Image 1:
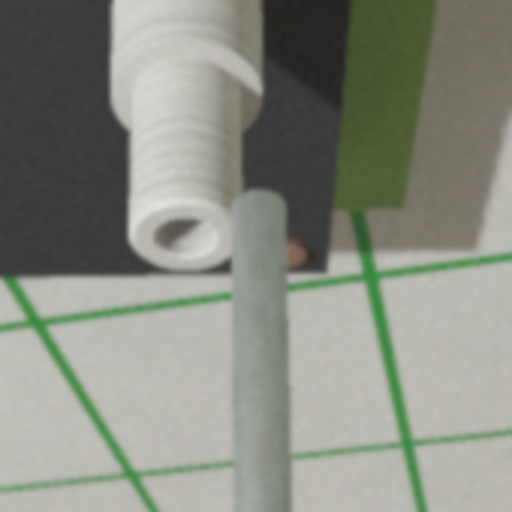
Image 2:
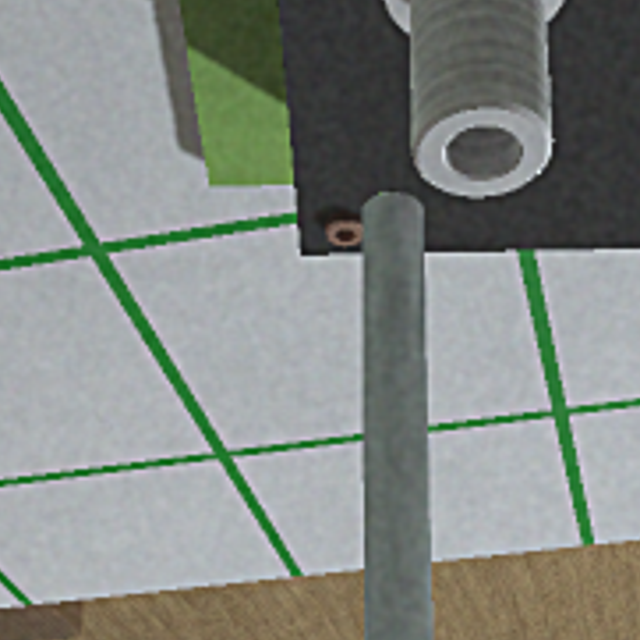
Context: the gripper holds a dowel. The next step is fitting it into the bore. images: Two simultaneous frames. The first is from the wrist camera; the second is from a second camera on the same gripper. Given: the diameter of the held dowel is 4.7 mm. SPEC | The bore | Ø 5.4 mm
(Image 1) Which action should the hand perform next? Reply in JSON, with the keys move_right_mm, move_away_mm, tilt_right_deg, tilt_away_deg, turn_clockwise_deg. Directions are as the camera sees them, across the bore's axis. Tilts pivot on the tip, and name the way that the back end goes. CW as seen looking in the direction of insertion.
{"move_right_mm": -6.4, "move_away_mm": 5.3, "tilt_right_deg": 0, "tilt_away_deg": 0, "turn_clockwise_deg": 0}
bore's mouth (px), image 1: (185, 238)
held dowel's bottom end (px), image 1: (258, 201)
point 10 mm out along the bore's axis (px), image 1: (185, 335)
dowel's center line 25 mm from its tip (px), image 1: (262, 461)
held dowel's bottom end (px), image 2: (392, 205)
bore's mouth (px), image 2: (482, 154)
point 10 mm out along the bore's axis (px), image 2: (486, 272)
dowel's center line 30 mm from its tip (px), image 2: (397, 568)
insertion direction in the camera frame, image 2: [0.00, -0.94, 0.34]
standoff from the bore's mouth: 0 mm
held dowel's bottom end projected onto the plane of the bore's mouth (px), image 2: (392, 203)
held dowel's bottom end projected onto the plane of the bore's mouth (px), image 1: (258, 199)
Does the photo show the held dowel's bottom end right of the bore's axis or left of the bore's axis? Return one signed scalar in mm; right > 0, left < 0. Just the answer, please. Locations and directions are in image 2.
-7
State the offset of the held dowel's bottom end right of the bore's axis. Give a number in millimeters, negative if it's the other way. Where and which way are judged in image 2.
-7
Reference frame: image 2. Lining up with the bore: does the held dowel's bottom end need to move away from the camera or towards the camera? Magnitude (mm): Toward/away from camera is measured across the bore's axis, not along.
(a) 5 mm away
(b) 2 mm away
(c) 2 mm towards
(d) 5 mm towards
d
